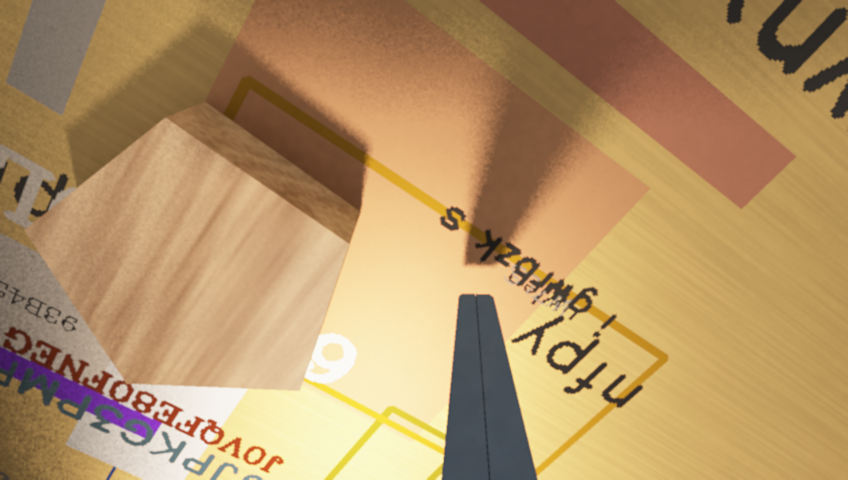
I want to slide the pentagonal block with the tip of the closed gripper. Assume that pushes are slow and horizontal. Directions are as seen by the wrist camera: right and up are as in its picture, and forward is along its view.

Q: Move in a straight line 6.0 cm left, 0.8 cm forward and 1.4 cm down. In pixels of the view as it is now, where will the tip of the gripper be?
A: (221, 354)

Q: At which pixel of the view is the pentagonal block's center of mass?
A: (211, 264)

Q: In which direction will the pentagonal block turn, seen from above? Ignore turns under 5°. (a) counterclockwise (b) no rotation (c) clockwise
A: c
